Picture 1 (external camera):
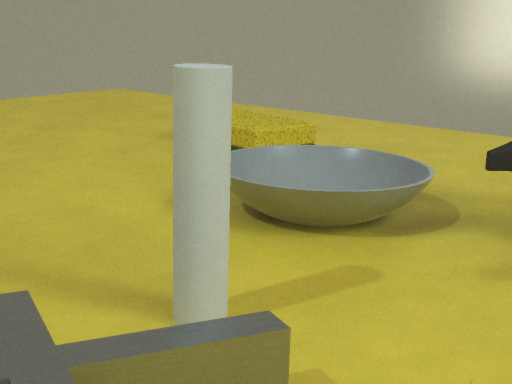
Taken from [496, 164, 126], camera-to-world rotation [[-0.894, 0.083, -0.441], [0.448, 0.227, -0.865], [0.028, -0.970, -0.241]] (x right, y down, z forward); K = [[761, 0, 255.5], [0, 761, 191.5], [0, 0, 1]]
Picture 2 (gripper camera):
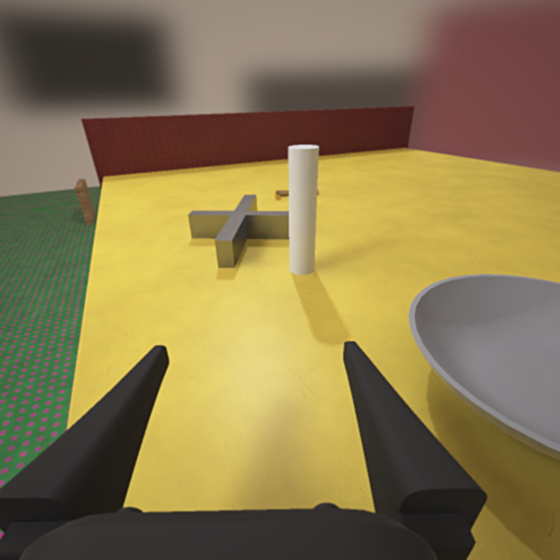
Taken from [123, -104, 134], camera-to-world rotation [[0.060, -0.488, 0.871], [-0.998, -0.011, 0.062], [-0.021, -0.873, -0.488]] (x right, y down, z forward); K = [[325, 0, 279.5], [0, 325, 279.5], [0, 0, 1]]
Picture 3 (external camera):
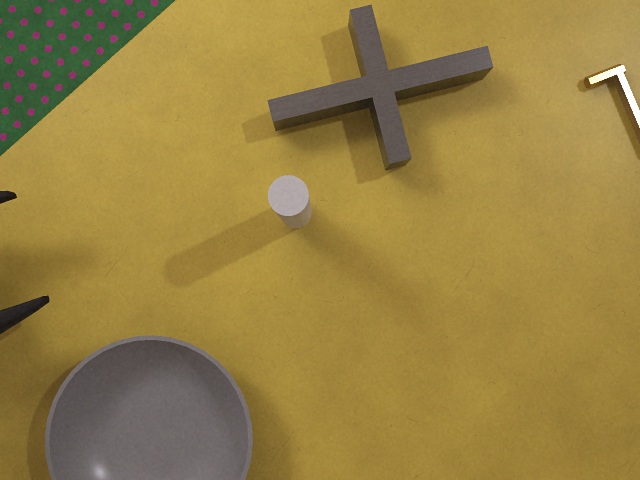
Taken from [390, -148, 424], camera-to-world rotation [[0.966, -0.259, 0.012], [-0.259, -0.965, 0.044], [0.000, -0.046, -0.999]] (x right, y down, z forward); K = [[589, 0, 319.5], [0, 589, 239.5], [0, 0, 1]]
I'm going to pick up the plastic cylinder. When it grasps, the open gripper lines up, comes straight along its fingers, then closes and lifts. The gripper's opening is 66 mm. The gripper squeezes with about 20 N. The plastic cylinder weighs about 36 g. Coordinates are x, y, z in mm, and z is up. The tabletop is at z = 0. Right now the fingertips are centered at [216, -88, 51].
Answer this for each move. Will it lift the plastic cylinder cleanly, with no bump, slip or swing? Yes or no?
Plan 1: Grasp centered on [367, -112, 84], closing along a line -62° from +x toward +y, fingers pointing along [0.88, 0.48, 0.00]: No
